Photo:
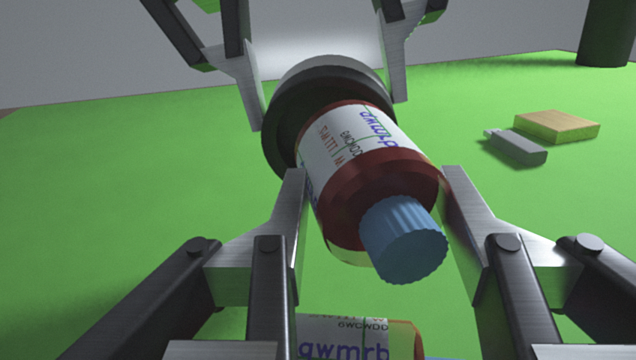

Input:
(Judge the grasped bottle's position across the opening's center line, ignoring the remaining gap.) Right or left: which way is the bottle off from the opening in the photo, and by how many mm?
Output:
Right, 4.9 mm
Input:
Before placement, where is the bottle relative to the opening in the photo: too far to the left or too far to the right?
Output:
It's too far to the right.
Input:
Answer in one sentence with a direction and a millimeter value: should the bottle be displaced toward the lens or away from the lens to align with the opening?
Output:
It should be displaced 6.0 mm away from the lens.
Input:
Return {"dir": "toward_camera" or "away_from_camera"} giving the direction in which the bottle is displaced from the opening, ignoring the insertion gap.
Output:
{"dir": "toward_camera"}
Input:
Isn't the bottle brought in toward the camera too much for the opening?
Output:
Yes
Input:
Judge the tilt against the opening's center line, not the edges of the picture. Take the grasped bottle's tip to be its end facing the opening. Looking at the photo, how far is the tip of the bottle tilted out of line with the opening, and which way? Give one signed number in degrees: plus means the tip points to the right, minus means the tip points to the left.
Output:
-16°
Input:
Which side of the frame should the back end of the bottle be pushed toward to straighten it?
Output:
Left
